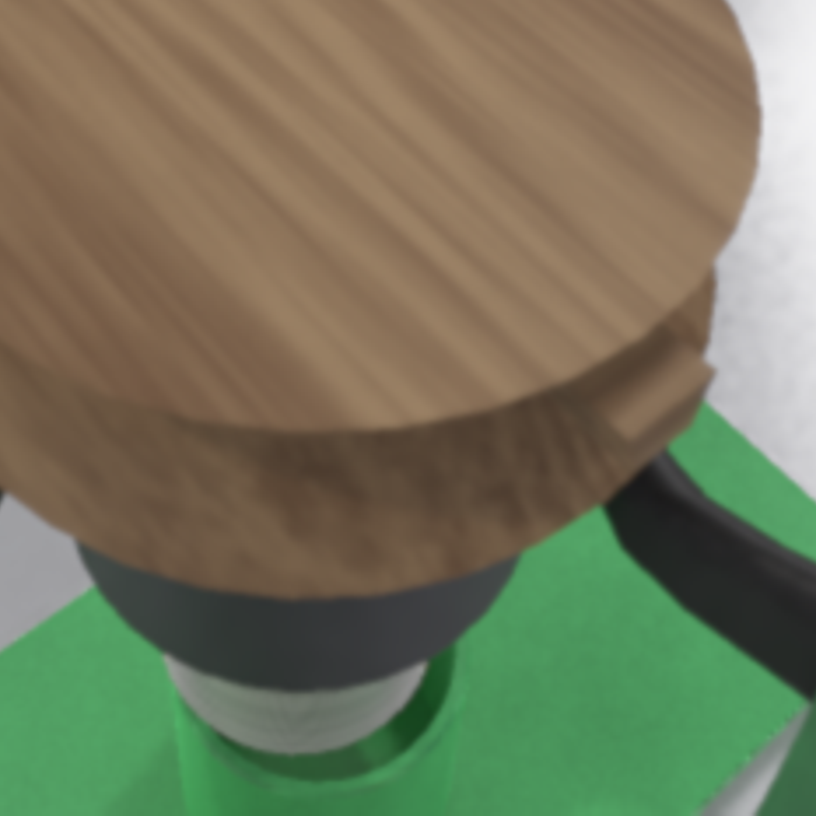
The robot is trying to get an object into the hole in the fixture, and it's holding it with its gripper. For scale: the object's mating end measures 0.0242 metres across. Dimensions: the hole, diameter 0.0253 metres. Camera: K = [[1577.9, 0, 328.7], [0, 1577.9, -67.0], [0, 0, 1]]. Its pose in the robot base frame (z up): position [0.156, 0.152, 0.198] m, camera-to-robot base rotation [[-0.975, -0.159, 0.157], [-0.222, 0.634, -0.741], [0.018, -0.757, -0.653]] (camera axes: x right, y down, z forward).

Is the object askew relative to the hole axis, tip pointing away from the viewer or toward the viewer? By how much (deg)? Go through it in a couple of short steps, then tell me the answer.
Tip at (296, 619)
50 mm back along its center line: (307, 245)
If it were straight, that would be at (299, 270)
The difference has a component of 25.0 px away from the viewer
At about 11.85 px/mm, that's 25.0 / 11.85 = 2.1 mm
Its back end leans asin(2.1 / 50) = 2° that way, so its tip points toward the viewer
=> 2 deg toward
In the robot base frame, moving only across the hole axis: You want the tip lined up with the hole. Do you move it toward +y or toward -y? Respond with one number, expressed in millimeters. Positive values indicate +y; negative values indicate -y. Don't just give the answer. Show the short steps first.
Move to the right ≈ 2.2 mm, along [-0.98, -0.21, 0.00]
Move away from the viewer ≈ 1.8 mm, along [0.21, -0.98, 0.00]
y: 2.2 × -0.21 + 1.8 × -0.98 = -2.2 mm
=> -2.2
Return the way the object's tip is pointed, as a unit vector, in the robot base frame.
[0.00, 0.04, -1.00]
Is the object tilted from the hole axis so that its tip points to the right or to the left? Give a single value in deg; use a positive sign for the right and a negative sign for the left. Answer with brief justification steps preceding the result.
Tip at (296, 619)
50 mm back along its center line: (307, 245)
If it were straight, that would be at (299, 270)
The difference has a component of 7.1 px to the right
At about 14.64 px/mm, that's 7.1 / 14.64 = 0.5 mm
Its back end leans asin(0.5 / 50) = 1° that way, so its tip points to the left
=> -1
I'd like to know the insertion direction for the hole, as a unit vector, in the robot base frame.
[0.00, 0.00, -1.00]
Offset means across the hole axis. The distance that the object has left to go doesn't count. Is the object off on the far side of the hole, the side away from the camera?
No
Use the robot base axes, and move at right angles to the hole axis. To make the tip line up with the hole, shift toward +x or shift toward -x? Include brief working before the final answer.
Move to the right ≈ 2.2 mm, along [-0.98, -0.21, 0.00]
Move away from the viewer ≈ 1.8 mm, along [0.21, -0.98, 0.00]
x: 2.2 × -0.98 + 1.8 × 0.21 = -1.8 mm
=> -x
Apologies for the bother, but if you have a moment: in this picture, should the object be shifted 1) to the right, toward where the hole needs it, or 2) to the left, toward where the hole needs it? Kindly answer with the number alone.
1
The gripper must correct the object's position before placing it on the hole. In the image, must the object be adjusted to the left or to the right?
To the right
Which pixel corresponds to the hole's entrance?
(320, 637)
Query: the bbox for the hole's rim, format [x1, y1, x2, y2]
[183, 510, 456, 781]
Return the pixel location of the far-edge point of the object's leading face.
(299, 502)
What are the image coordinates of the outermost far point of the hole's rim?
(322, 510)
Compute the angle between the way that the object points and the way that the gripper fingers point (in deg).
94
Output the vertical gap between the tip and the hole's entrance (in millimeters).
7.1
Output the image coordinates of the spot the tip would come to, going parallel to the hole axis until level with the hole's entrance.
(296, 656)
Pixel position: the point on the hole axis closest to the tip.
(321, 600)
